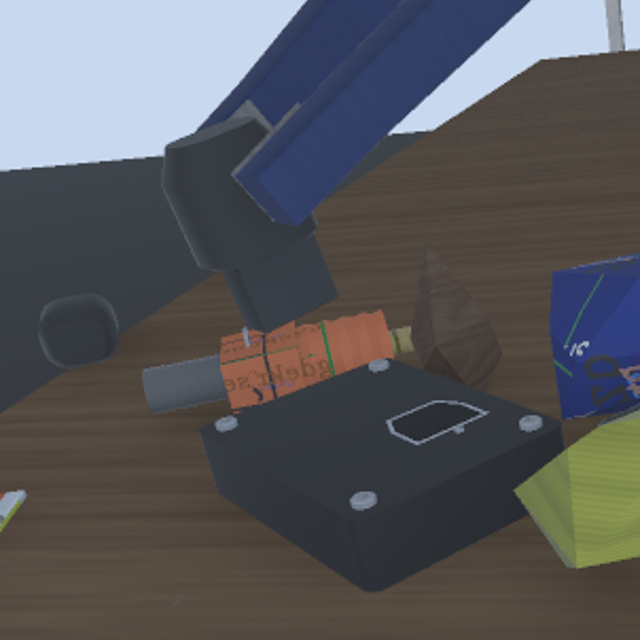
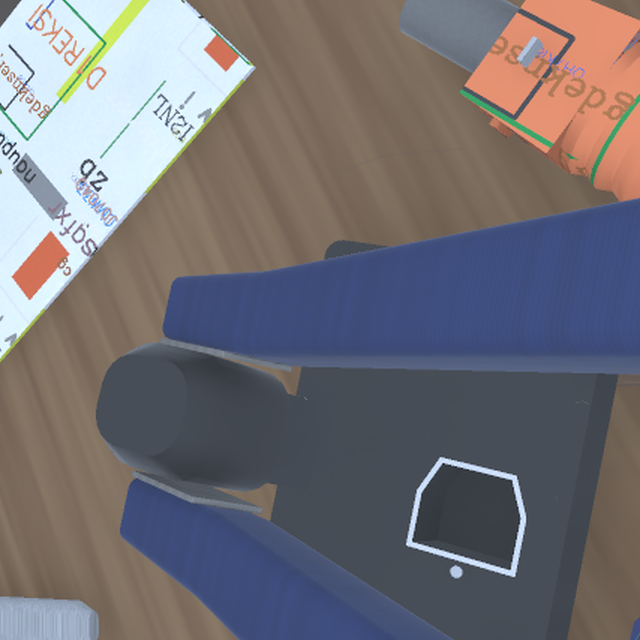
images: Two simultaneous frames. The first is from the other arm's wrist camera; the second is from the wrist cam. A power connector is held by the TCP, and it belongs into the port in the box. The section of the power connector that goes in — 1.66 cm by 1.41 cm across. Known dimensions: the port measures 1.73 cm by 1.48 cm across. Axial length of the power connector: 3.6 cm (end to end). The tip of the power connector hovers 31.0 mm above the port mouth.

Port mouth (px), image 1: (432, 419)
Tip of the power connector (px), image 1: (287, 311)
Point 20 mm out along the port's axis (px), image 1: (415, 332)
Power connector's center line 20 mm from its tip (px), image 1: (245, 215)
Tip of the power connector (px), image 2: (275, 436)
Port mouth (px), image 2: (468, 513)
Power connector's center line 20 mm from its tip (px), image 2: (204, 419)
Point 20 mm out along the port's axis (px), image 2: (430, 513)
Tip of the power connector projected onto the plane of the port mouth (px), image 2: (348, 444)
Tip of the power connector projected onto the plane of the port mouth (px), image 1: (322, 451)

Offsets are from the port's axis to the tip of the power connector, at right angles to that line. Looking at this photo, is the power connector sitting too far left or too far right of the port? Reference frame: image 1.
It's sitting too far left.

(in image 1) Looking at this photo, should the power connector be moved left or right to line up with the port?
It should be moved right.

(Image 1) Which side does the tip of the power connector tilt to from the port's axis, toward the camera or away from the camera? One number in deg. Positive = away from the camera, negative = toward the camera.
+1

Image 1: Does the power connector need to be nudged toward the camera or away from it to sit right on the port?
Away from it

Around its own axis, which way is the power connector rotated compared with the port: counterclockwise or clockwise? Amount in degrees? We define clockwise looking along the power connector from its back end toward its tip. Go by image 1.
0°

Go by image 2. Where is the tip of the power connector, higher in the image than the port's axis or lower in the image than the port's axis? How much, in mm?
10.9 mm higher

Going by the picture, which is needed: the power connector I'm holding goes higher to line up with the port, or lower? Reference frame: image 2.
lower
